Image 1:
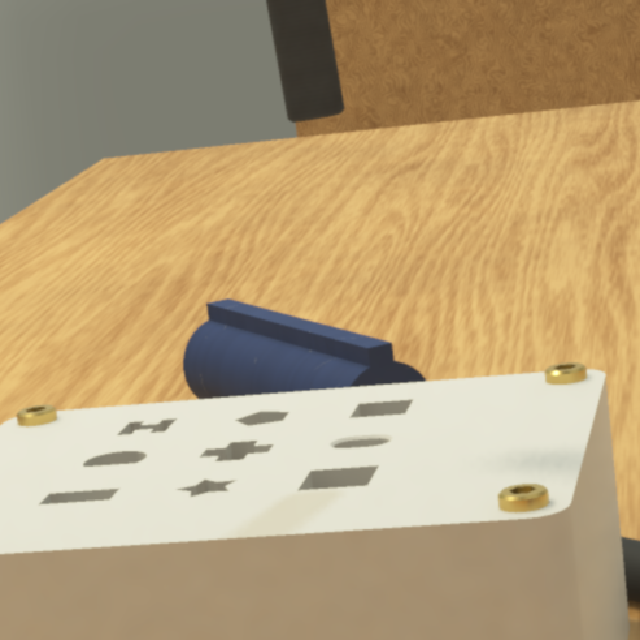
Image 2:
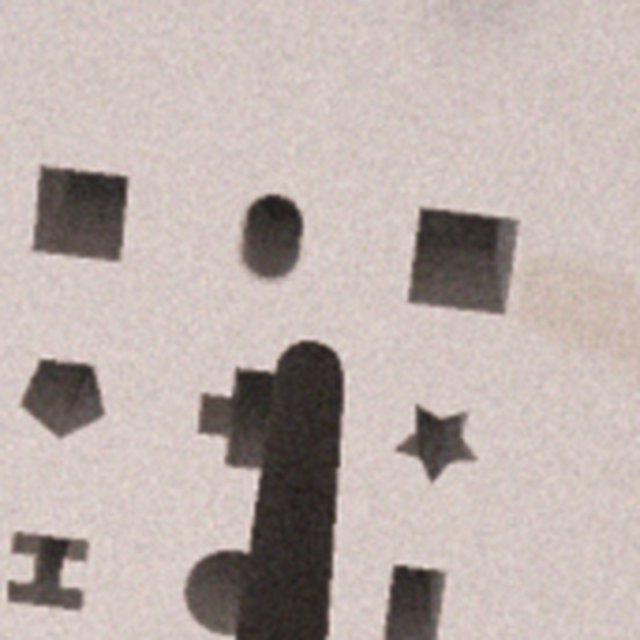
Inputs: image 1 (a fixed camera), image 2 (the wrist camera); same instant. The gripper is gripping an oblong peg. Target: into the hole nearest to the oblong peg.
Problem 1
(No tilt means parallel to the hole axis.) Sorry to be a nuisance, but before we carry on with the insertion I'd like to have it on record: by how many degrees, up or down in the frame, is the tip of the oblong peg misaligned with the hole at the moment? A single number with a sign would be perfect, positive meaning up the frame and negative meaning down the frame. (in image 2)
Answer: +3°

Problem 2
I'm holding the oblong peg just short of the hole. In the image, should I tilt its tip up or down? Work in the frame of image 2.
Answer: Down

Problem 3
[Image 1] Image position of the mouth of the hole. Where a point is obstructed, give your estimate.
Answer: (361,441)

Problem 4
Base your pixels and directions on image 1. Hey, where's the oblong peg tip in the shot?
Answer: (316,117)

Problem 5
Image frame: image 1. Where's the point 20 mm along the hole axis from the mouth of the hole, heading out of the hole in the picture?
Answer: (342,293)

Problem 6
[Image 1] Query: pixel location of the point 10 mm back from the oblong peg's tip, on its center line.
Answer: (302,37)

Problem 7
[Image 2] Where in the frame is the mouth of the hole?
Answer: (272,237)

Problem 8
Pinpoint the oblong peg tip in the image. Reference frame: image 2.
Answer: (309,387)

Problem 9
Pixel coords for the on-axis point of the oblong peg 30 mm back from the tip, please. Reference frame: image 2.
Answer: (290,569)

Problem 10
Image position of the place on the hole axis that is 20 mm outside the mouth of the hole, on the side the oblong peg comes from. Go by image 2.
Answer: (259,297)

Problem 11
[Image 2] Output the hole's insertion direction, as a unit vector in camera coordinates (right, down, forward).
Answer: [0.01, -0.28, 0.96]

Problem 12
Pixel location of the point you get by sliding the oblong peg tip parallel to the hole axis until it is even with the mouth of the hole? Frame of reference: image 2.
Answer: (326,239)

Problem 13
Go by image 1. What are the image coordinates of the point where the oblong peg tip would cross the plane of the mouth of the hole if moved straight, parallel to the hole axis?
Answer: (358,451)

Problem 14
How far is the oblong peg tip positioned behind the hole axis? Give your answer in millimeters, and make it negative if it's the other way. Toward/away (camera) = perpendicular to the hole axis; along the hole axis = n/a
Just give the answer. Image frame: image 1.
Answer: -4.8

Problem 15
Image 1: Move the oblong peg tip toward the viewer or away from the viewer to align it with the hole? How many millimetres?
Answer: away, 4.8 mm

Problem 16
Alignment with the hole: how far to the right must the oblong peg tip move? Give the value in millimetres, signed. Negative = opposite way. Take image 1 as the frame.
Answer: 0.5

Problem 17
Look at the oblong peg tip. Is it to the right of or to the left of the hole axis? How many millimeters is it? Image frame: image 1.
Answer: left, 0.5 mm
